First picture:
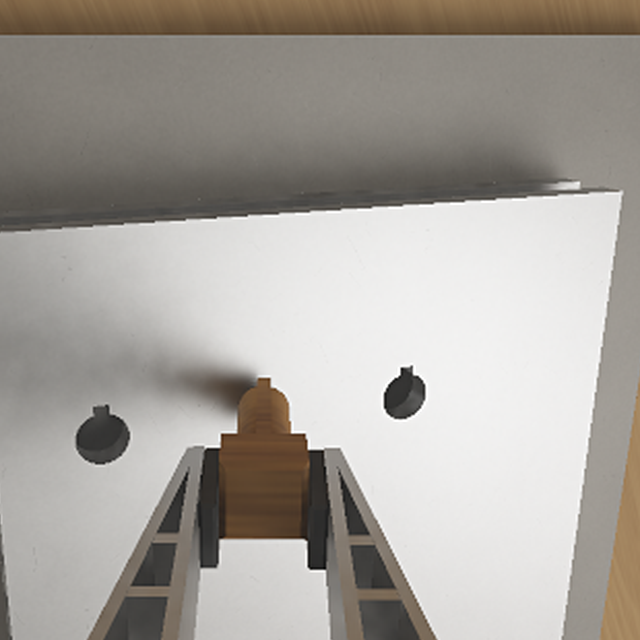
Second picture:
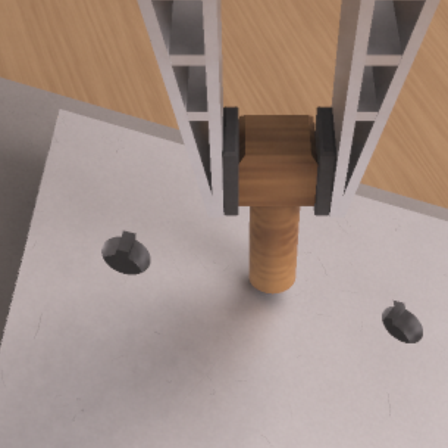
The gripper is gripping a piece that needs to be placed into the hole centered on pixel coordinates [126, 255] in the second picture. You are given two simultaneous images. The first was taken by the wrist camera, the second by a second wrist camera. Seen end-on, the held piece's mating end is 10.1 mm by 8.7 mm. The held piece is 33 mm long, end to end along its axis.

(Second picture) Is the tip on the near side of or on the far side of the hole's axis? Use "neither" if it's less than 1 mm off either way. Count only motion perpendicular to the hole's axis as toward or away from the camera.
far side

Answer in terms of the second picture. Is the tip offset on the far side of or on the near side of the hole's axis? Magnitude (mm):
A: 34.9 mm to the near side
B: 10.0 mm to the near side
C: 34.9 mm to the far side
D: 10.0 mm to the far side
D

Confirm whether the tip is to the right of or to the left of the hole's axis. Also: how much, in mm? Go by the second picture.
25.6 mm right

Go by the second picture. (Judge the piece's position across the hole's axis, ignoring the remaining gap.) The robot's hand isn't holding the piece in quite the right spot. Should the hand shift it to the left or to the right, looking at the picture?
It should shift it to the left.

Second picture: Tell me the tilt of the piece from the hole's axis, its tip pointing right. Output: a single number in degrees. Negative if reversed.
20

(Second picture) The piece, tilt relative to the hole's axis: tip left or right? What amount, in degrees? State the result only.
20° right
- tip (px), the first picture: (264, 408)
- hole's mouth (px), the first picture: (102, 439)
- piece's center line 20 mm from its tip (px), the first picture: (263, 460)
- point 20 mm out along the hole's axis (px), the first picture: (129, 494)
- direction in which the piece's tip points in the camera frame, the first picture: [0.02, -0.33, 0.94]
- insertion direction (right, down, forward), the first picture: [-0.33, -0.31, 0.89]
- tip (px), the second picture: (272, 277)
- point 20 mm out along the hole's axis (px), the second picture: (158, 174)
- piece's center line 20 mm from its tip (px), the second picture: (275, 197)
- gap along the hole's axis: 1.6 mm
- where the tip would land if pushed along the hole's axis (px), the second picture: (269, 282)
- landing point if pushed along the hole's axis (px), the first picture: (260, 405)
